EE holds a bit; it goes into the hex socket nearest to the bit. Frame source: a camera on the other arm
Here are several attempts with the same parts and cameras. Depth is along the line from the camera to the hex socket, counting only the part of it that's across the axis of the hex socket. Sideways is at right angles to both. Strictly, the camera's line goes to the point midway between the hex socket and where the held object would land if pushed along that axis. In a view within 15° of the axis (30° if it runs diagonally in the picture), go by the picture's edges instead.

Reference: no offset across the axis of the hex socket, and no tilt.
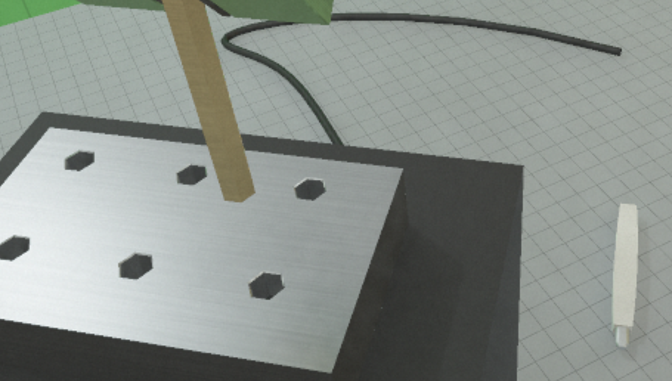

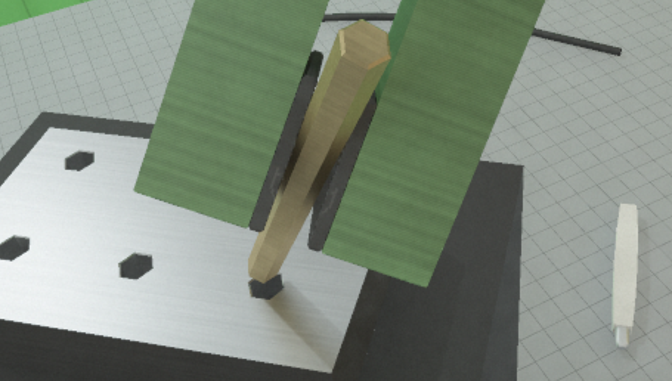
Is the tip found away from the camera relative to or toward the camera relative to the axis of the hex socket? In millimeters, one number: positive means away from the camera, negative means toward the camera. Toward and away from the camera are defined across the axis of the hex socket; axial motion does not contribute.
+1.4

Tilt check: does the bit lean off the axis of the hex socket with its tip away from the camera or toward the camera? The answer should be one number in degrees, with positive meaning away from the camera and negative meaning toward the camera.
+28

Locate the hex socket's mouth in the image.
(266, 285)

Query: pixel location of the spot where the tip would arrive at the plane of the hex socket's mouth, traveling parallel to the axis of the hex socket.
(265, 278)

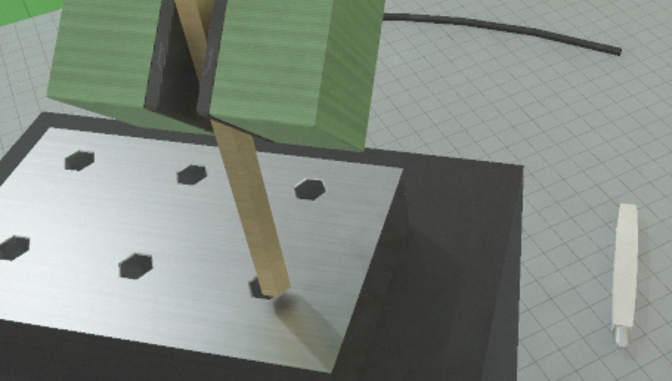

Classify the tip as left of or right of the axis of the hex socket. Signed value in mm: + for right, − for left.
+1.5

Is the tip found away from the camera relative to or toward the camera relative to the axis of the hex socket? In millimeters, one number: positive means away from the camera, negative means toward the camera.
-2.9

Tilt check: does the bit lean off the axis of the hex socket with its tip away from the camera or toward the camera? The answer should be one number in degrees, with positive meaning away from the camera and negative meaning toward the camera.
0

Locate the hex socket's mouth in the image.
(266, 285)

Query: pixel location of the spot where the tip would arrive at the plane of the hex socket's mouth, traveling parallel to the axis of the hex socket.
(278, 294)

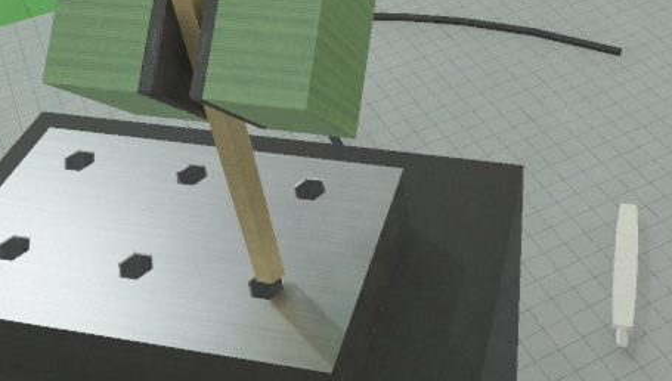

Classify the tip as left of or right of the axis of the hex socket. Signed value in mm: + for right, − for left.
+1.2

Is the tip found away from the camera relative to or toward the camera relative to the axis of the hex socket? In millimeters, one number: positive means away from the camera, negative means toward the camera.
0.0

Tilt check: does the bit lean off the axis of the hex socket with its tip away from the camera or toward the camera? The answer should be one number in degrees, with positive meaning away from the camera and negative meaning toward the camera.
0

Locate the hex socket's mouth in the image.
(266, 285)

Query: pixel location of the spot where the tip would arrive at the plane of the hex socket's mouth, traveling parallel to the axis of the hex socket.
(273, 282)

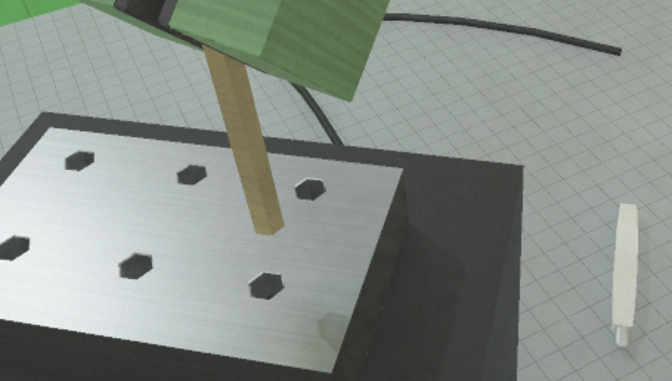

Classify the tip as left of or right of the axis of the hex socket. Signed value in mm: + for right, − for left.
+3.1

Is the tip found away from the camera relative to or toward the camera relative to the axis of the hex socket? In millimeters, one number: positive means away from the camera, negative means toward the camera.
+1.0

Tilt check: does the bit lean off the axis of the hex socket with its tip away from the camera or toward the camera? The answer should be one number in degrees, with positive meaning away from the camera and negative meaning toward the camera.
+1

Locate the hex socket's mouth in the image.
(266, 285)

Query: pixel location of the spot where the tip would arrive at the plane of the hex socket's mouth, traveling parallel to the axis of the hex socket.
(282, 275)

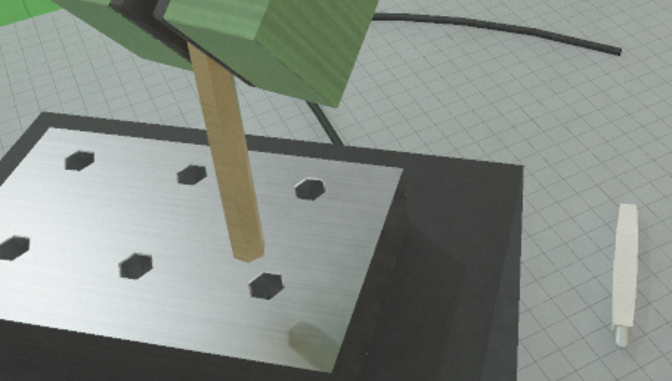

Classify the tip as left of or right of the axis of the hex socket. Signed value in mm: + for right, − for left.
-1.1

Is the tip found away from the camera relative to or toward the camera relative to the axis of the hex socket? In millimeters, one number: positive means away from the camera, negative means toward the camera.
-1.6

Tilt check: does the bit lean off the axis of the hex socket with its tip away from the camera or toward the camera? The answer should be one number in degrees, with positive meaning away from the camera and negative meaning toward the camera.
-7

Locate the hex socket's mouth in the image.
(266, 285)

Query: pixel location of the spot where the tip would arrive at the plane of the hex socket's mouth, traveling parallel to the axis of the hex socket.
(262, 293)

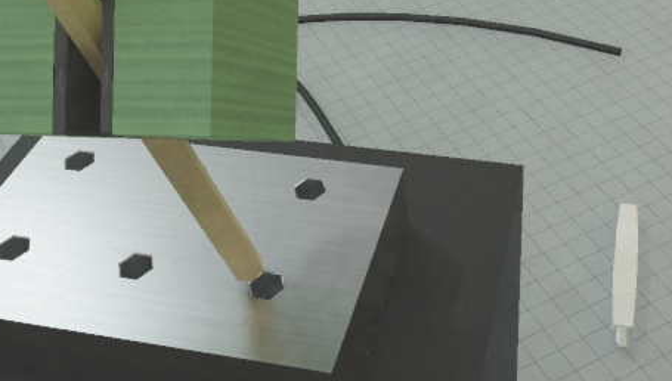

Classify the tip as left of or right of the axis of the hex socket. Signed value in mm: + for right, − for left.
-1.9

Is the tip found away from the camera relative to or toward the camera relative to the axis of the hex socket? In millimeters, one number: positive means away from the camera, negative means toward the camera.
+2.0

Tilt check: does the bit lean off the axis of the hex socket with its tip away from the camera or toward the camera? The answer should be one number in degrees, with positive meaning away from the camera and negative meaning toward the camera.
+2

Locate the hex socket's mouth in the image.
(266, 285)

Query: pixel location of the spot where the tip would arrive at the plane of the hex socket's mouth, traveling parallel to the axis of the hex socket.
(253, 279)

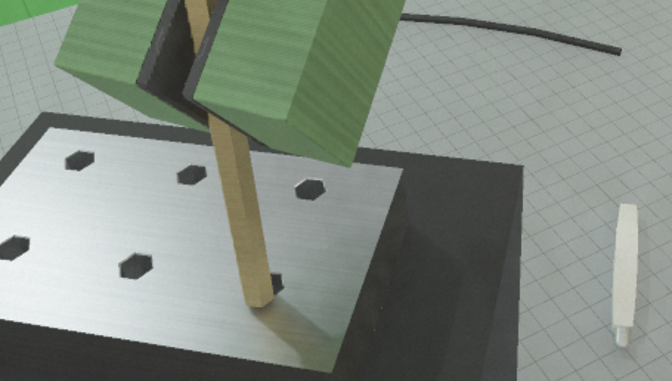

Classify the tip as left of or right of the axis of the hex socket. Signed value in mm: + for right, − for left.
-1.8

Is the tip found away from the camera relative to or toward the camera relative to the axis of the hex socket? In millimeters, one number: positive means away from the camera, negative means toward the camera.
-2.6

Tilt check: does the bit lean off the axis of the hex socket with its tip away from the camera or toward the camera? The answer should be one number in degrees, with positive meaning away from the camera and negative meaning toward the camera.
-5

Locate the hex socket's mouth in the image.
(266, 285)

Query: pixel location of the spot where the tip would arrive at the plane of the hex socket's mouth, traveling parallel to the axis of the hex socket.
(259, 299)
